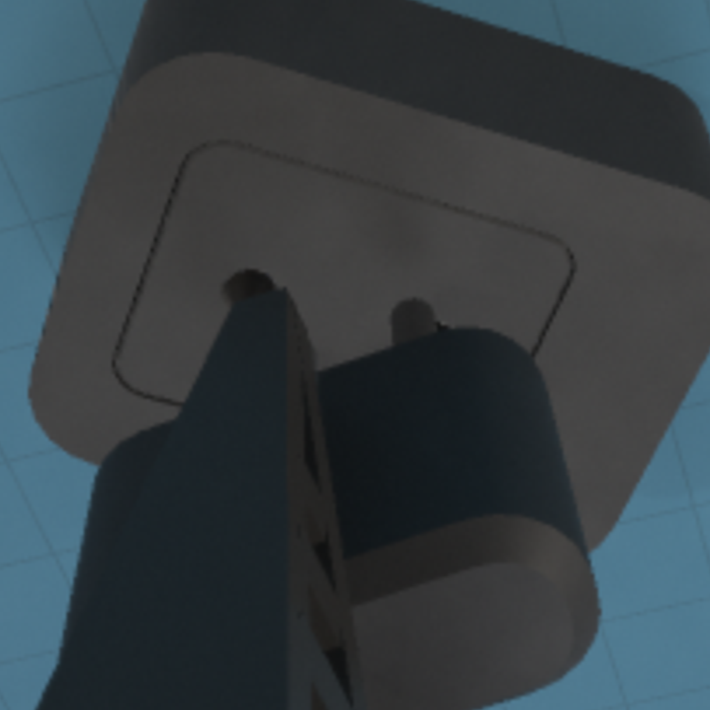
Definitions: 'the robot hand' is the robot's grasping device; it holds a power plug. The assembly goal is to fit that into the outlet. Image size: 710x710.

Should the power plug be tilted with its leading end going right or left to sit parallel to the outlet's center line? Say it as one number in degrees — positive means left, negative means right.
-2

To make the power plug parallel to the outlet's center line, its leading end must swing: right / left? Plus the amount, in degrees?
right, 2°

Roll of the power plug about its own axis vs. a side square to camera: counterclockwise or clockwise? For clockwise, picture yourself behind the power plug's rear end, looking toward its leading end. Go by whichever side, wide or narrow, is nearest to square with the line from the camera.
counterclockwise

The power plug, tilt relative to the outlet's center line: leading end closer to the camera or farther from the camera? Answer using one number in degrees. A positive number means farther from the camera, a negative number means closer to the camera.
+9

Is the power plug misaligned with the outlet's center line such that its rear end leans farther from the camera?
no

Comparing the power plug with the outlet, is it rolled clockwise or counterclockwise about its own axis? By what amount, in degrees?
counterclockwise, 39°

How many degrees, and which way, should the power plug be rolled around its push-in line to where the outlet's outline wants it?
39° clockwise.
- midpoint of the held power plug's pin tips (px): [320, 346]
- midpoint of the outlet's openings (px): [340, 317]
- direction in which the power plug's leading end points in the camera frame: [-0.05, -0.31, 0.95]
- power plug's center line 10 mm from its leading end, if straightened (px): [317, 415]
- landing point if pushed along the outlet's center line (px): [321, 311]
